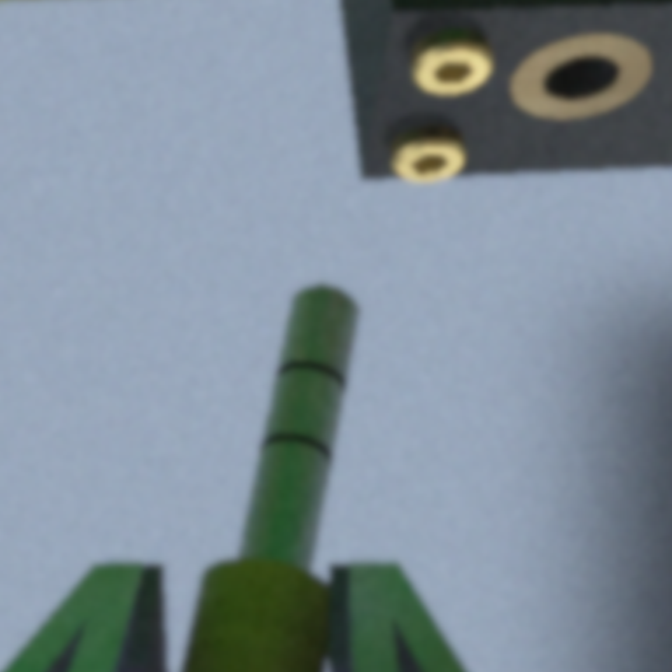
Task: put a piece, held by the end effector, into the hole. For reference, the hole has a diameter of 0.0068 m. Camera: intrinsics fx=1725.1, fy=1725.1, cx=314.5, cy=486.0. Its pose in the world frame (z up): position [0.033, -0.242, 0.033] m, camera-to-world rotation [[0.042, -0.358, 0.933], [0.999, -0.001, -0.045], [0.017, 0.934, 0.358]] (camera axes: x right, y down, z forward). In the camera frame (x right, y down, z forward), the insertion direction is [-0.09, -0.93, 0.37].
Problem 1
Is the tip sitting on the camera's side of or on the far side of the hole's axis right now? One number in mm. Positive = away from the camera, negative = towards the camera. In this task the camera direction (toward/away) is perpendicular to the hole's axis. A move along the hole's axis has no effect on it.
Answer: 10.4

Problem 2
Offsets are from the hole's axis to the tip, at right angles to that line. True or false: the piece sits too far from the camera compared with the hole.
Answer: True

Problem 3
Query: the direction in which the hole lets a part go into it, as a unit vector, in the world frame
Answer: [0.67, -0.11, -0.74]

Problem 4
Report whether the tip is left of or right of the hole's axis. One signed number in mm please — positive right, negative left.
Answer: -24.8

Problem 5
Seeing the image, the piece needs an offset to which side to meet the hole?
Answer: The right

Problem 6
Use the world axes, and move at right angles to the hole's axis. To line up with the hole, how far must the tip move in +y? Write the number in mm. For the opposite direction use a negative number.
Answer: 23.5

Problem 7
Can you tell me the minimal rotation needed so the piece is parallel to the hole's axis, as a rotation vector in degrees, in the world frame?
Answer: [-10, 9, -10]

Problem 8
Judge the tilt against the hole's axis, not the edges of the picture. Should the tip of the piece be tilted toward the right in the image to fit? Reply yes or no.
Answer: no

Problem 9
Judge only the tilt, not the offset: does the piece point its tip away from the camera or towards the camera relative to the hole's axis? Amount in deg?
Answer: Away, 11°

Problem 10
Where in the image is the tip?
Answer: [327, 299]

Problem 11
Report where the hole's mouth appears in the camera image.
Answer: [581, 77]

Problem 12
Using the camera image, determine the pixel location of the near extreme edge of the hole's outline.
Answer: [581, 54]

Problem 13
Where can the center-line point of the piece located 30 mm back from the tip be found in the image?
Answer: [269, 591]

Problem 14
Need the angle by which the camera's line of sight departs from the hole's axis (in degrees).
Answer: 57°

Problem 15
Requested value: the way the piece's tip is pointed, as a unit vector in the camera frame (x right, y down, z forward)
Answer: [0.16, -0.85, 0.50]

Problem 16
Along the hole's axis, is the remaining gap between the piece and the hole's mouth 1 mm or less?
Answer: No

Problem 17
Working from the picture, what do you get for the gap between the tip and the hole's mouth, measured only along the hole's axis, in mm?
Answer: 12.0 mm

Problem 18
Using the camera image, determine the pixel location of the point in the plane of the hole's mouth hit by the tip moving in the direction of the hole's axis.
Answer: [314, 185]
